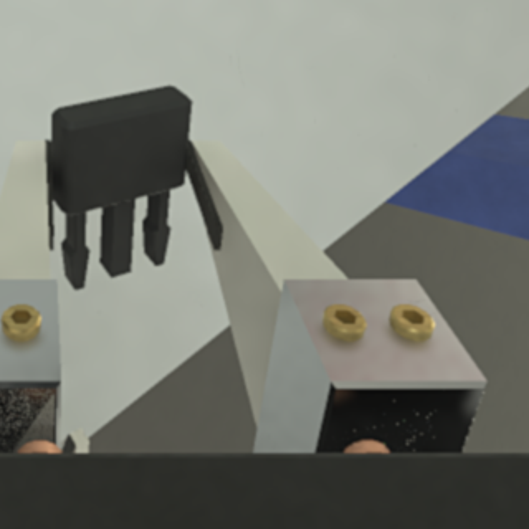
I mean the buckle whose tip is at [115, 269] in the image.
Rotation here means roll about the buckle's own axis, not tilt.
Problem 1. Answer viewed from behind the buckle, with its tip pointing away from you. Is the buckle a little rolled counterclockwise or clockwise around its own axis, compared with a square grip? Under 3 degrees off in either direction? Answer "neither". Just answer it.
counterclockwise
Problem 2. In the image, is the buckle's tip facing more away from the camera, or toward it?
away
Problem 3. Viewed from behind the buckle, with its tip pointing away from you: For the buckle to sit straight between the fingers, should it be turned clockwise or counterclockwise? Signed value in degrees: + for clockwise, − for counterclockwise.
22
